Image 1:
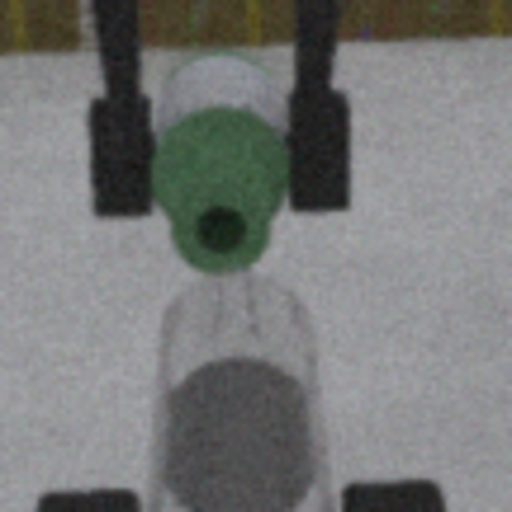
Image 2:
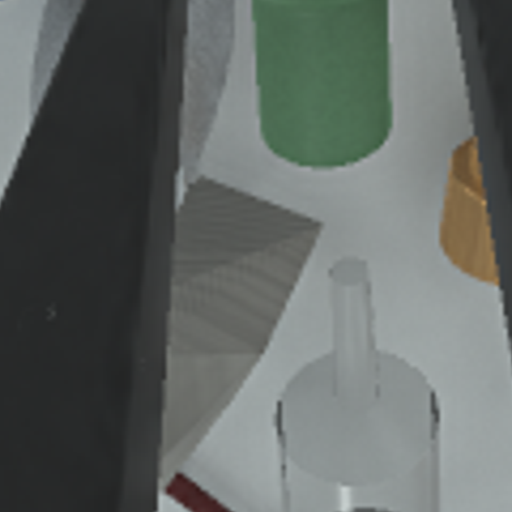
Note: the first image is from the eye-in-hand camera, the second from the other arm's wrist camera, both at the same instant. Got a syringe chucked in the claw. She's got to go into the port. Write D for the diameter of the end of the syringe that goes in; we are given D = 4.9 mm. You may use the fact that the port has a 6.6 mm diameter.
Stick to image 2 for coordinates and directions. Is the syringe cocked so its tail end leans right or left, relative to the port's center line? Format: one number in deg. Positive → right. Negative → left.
0.0
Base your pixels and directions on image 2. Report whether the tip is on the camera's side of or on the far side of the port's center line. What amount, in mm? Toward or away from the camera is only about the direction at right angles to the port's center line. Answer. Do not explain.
Camera's side, 0.1 mm
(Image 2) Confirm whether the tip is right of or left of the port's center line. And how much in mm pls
Right, 1.7 mm
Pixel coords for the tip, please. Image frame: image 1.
(235, 279)
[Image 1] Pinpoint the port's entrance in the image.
(221, 229)
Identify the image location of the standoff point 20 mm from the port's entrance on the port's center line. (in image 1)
(221, 285)
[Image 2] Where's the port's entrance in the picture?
(326, 121)
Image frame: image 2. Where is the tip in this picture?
(350, 271)
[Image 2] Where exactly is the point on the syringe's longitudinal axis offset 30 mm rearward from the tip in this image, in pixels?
(361, 493)
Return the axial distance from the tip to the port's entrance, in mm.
18.5 mm
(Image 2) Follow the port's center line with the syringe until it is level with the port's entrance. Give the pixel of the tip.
(343, 121)
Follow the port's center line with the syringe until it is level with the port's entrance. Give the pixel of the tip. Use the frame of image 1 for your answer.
(234, 228)
